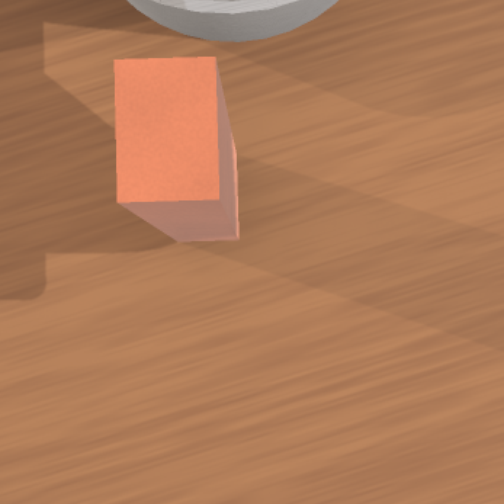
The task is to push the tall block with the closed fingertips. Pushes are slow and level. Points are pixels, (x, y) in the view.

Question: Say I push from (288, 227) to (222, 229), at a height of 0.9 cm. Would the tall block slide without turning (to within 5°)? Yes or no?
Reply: No
